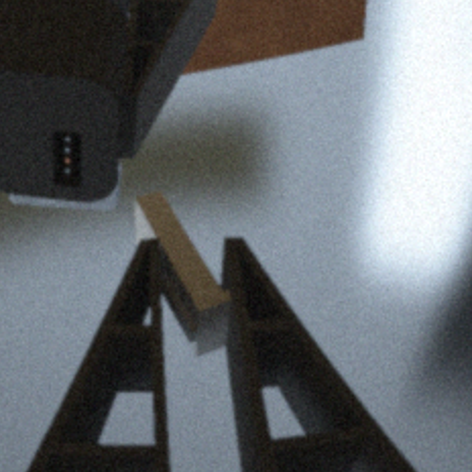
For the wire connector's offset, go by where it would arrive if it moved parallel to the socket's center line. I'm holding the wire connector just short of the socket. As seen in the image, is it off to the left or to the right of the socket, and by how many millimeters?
To the right, 17 mm

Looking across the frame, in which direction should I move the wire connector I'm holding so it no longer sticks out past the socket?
To the left.

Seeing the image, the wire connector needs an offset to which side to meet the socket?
The left

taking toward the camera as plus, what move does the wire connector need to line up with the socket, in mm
+4 mm

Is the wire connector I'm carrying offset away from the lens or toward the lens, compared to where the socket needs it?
It's offset away from the lens.

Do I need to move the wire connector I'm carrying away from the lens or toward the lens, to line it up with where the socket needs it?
I need to move it toward the lens.

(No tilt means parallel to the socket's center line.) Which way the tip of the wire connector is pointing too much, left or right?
It points too much to the left.

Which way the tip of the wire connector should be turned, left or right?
It should be turned to the right.

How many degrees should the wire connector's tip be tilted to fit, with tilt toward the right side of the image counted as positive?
22°

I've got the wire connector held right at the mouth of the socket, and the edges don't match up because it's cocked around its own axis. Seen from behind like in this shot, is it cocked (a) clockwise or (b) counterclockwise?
b

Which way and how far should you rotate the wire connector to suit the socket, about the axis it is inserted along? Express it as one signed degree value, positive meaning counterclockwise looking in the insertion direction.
-4°

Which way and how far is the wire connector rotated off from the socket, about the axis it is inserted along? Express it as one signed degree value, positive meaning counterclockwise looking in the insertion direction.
+4°
